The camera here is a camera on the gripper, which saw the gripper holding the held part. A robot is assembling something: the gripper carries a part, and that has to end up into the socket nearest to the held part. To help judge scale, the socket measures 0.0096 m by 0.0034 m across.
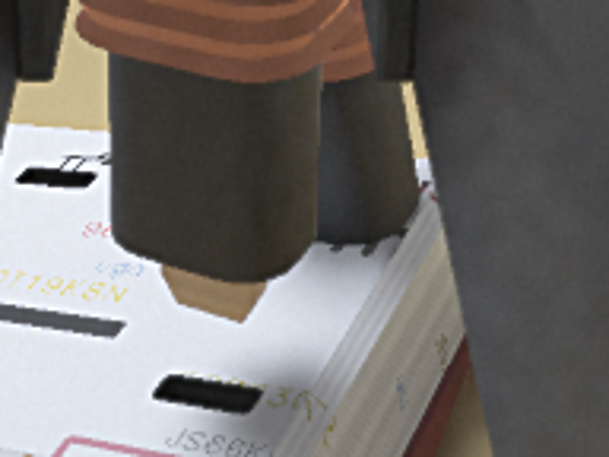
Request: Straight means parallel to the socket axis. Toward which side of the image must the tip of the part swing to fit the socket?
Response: Right
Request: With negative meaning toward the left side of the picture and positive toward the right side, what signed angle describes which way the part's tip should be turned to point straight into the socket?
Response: +11°
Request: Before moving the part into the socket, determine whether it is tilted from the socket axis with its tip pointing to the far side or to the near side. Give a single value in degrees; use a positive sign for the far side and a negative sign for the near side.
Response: 3
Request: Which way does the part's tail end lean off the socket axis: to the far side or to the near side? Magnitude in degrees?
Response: 3° to the near side
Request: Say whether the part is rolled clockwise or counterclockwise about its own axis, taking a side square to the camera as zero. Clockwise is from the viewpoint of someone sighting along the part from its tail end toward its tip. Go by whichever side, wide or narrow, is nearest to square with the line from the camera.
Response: Clockwise
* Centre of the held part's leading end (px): [213, 307]
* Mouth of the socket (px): [206, 393]
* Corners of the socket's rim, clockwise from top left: [167, 372], [266, 389], [248, 416], [147, 398]
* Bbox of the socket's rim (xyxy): [147, 372, 266, 416]
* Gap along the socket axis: 8 mm
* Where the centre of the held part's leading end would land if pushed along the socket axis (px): [231, 389]
